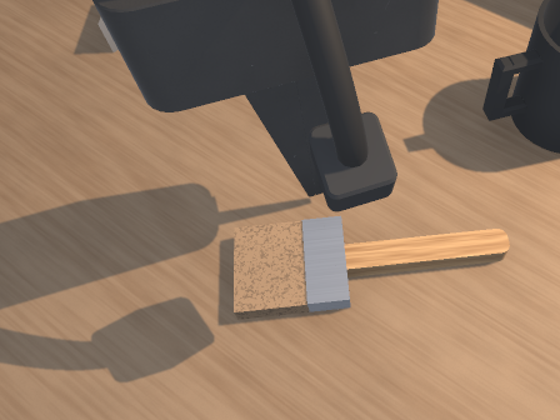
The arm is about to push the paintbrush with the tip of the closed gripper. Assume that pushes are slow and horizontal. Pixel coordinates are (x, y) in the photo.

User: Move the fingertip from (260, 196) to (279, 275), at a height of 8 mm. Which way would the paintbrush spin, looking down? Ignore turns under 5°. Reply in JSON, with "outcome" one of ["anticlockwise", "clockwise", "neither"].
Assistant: {"outcome": "anticlockwise"}
